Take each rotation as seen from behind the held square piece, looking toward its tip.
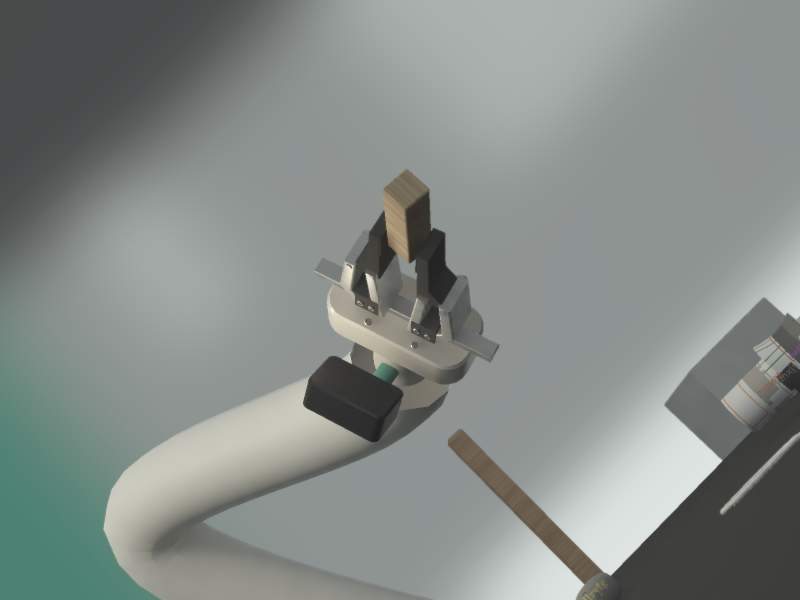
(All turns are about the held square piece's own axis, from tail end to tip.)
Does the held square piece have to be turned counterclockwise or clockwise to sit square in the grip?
clockwise
